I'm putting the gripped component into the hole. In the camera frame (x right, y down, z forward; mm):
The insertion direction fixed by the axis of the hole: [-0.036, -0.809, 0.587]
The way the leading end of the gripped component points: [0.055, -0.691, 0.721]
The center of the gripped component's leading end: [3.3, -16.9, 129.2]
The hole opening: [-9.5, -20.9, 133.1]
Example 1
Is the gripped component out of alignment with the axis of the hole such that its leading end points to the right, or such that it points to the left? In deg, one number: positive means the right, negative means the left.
+5
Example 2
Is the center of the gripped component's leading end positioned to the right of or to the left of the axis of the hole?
Right
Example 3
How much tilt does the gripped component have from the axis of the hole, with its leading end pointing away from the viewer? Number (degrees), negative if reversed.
+10
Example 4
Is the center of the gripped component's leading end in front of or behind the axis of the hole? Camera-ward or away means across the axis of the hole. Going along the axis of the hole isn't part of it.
In front
